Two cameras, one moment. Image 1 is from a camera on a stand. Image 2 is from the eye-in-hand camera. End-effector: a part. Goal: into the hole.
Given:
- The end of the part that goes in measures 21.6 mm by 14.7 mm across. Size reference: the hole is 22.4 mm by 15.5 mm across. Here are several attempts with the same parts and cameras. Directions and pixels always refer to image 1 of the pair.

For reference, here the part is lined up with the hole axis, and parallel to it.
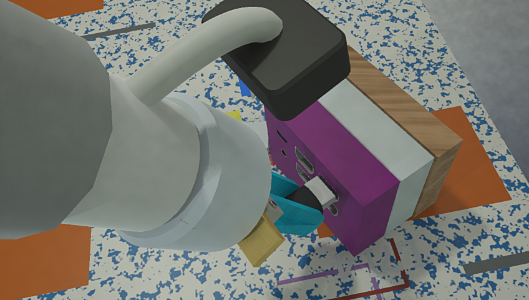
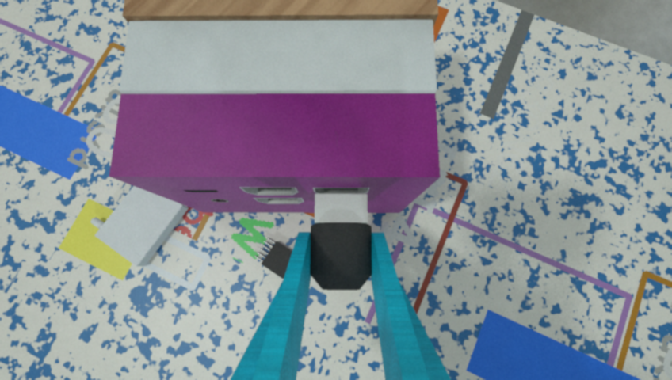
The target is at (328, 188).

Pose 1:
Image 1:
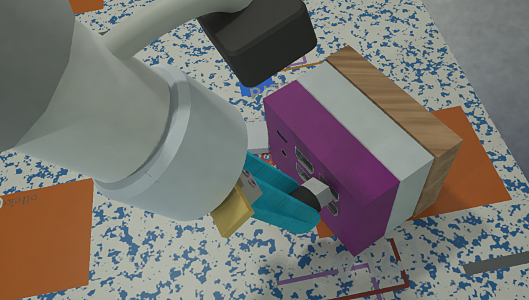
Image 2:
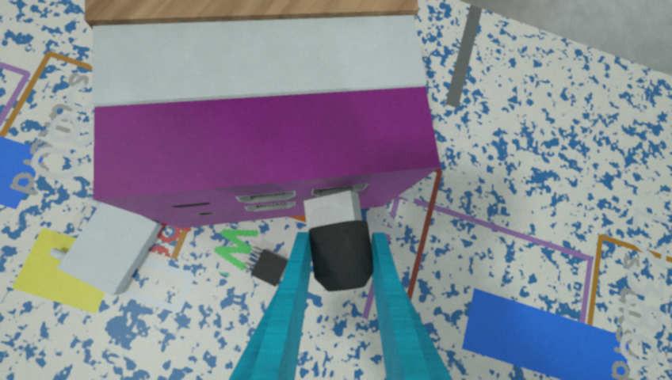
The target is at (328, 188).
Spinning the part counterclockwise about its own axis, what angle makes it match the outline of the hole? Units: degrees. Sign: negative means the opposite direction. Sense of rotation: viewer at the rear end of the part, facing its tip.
-31
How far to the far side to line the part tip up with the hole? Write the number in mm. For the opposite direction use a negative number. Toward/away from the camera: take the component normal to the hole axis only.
-1.9
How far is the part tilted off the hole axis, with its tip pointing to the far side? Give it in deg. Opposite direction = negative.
1
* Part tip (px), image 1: (324, 189)
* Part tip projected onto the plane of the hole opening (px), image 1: (326, 187)

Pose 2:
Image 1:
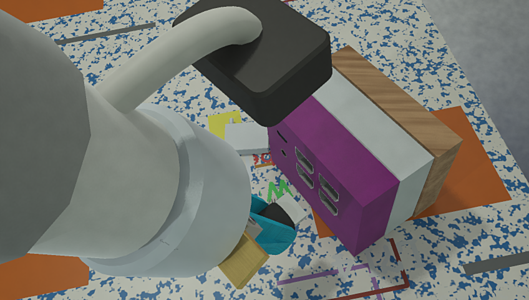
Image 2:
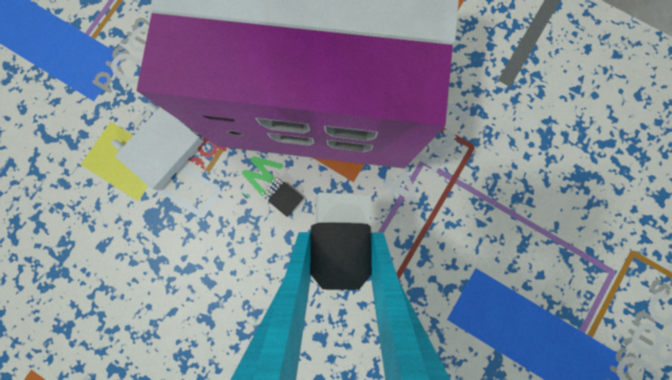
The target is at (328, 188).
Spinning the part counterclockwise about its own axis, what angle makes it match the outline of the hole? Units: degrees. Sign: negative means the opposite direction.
12
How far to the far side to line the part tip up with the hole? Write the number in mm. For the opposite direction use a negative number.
4.0
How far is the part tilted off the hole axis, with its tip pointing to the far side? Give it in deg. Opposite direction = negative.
7
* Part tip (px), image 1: (296, 206)
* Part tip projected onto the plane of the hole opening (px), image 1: (328, 185)

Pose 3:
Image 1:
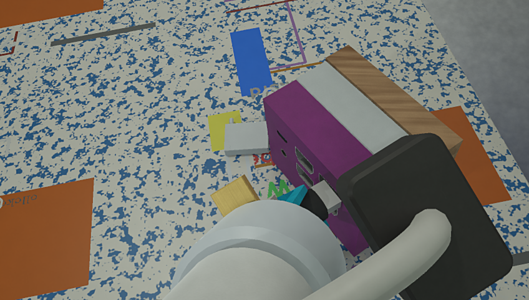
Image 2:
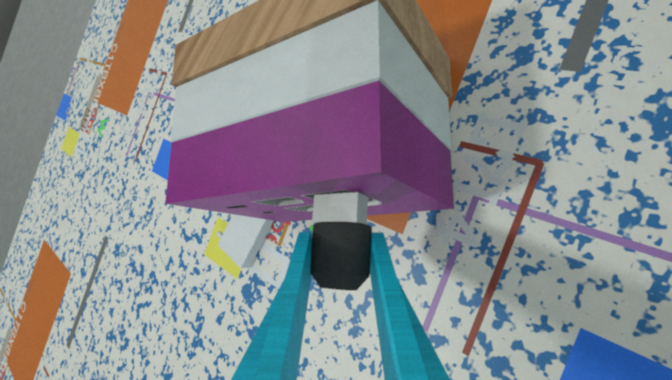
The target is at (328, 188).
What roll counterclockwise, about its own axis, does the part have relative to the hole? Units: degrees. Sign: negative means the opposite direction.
-1
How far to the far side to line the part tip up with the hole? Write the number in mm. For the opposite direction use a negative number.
1.6
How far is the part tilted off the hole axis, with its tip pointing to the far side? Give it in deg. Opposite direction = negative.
1
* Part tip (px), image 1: (332, 195)
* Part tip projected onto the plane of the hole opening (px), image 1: (333, 194)

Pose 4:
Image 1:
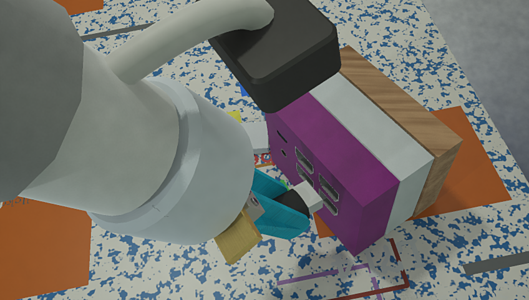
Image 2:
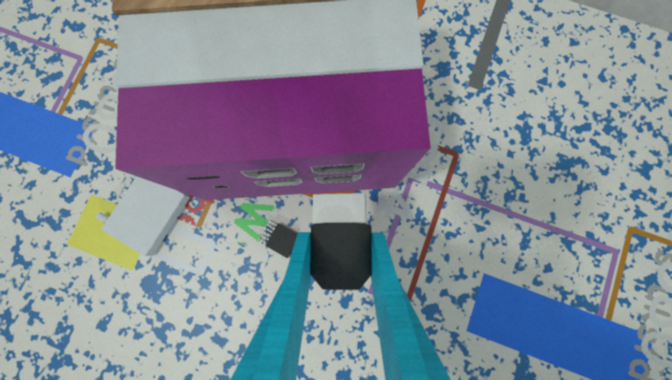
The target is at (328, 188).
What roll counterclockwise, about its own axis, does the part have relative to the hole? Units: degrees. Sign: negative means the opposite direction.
8
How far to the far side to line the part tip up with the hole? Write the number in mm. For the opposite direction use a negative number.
5.0
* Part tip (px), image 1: (314, 195)
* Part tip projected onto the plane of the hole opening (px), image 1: (329, 186)

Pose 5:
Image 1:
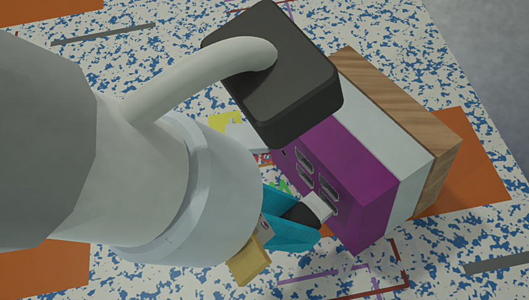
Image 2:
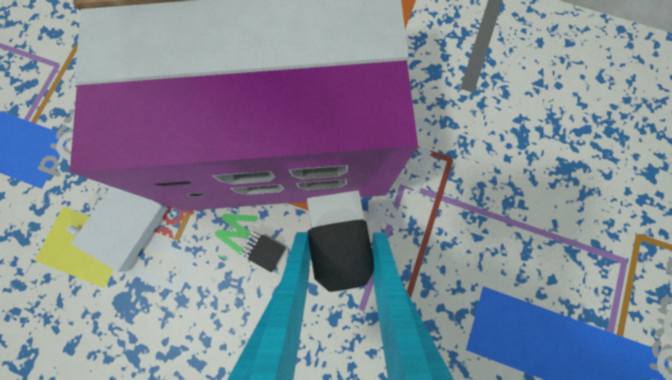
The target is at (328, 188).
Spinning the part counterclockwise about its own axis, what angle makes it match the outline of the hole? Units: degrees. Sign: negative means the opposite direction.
6
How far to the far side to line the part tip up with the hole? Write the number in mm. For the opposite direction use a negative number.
-5.5
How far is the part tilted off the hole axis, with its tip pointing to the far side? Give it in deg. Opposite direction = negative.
2
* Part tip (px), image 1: (322, 204)
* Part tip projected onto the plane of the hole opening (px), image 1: (331, 197)
